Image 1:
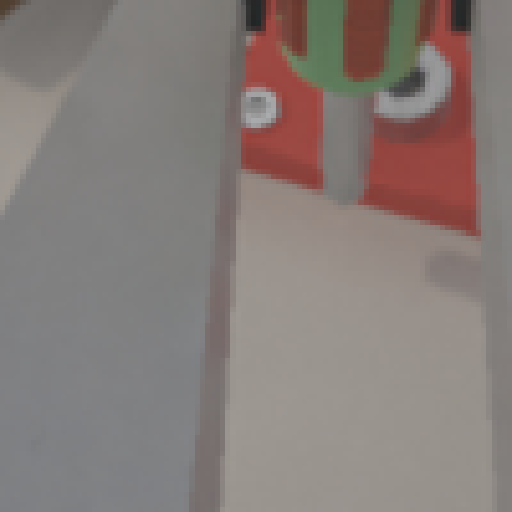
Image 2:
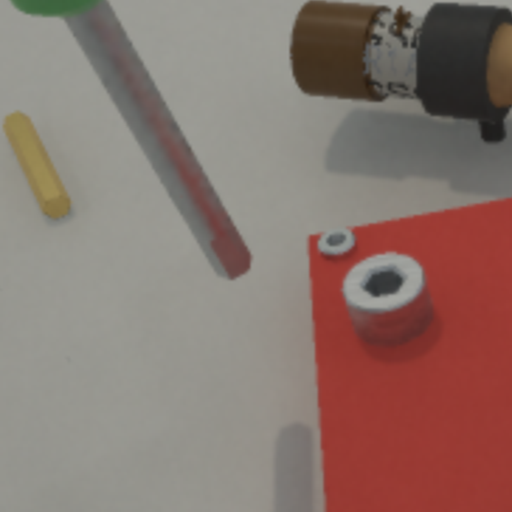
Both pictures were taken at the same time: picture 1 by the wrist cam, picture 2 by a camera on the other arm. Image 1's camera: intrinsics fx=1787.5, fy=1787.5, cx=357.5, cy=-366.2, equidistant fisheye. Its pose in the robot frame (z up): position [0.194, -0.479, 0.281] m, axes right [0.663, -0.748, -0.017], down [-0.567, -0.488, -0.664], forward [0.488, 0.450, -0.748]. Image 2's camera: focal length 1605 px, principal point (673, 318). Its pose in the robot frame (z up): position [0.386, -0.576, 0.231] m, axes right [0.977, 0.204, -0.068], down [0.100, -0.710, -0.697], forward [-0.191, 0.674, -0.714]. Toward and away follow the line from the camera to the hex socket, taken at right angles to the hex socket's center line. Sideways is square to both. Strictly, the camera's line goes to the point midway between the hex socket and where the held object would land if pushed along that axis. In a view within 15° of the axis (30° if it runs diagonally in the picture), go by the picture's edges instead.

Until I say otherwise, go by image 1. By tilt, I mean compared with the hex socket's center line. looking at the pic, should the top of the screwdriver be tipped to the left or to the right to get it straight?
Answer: left

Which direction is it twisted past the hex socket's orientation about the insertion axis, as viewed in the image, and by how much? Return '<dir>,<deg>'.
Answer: counterclockwise,18.1

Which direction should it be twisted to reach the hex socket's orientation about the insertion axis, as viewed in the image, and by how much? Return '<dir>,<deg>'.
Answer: clockwise,18.1

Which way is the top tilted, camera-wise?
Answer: Toward the camera.

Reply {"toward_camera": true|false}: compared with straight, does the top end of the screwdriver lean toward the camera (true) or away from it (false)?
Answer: {"toward_camera": true}

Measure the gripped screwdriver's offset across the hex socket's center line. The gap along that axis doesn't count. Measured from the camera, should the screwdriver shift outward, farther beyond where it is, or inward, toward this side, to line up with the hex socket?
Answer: Outward

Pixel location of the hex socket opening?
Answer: (403, 76)

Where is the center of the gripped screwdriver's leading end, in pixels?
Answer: (343, 186)

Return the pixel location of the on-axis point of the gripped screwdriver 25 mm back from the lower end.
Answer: (347, 130)

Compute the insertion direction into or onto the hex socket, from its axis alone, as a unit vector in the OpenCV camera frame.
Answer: [0.02, 0.66, 0.75]

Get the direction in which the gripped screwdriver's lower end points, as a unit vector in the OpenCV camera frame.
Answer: [-0.02, 0.56, 0.83]

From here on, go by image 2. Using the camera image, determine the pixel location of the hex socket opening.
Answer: (383, 280)

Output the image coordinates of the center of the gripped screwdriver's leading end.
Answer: (235, 267)

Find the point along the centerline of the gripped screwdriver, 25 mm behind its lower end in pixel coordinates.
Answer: (173, 160)

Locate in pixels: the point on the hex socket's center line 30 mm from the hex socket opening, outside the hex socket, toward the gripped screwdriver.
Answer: (345, 140)

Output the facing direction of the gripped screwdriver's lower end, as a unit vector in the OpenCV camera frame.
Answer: [0.16, 0.61, 0.77]

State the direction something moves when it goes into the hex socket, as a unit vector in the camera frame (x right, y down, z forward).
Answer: [0.07, 0.70, 0.71]

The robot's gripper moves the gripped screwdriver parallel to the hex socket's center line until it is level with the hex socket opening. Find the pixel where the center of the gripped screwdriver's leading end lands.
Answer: (247, 300)

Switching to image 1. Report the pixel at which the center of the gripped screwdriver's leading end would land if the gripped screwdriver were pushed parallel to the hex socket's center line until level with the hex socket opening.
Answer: (345, 208)

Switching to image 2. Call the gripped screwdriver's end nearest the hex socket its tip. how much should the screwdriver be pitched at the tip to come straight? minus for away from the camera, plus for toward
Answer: +3.4°

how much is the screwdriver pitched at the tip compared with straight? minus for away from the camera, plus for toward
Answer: -3.4°

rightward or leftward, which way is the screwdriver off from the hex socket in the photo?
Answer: leftward

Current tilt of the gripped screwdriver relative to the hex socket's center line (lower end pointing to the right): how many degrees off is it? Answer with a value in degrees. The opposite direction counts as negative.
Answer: 7.2
